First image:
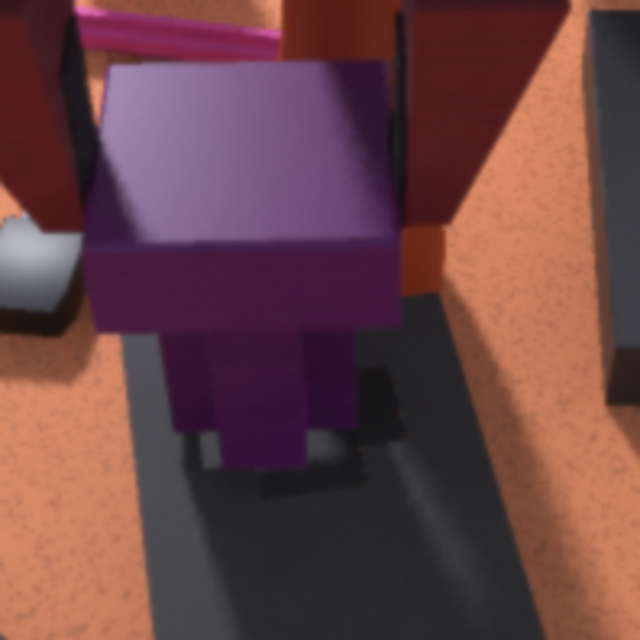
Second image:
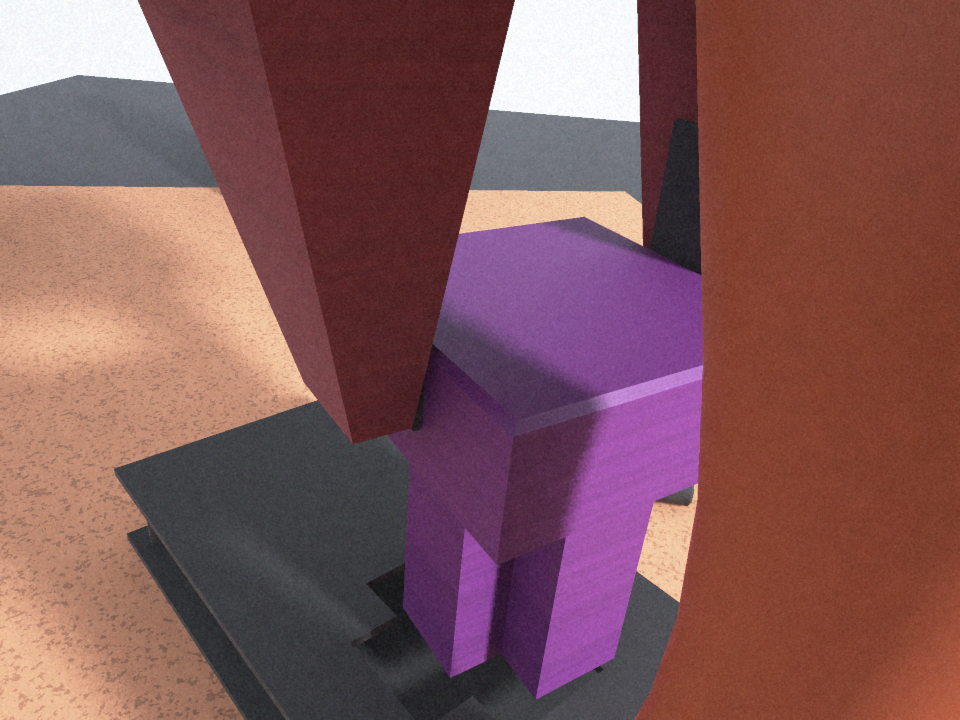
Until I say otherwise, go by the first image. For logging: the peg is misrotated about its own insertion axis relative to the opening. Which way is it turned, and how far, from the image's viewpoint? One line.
clockwise 9 degrees

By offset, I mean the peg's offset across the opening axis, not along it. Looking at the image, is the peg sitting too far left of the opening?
Yes

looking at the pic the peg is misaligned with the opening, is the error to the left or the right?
to the left

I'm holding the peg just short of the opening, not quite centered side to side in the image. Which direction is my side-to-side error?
Leftward.

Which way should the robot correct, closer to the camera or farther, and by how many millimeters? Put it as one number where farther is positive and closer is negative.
-1.3 mm

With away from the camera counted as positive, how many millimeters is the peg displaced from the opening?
1.3 mm
